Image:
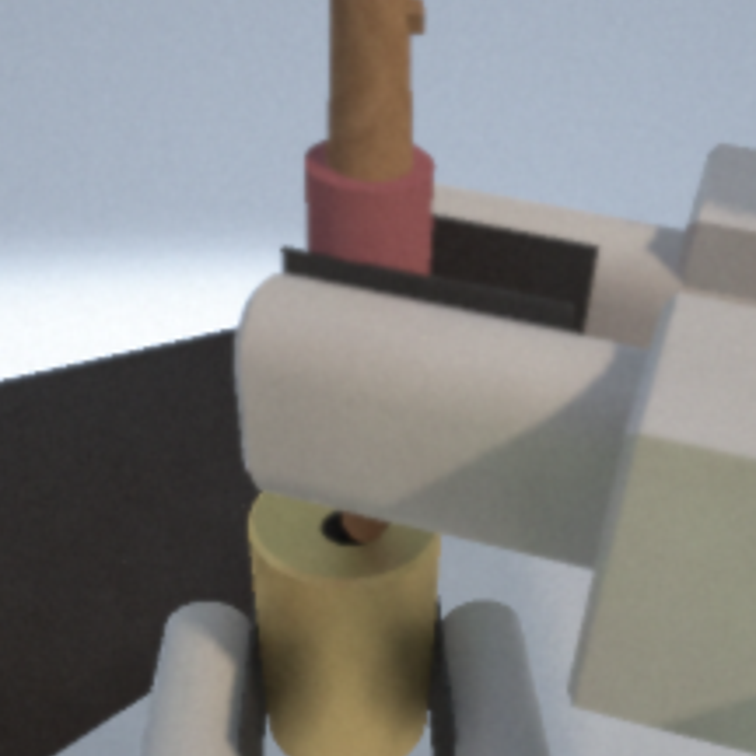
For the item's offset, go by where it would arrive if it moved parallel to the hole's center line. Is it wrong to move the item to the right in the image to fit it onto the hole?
Yes

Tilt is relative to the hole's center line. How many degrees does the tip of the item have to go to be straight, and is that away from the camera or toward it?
2.4°, toward the camera
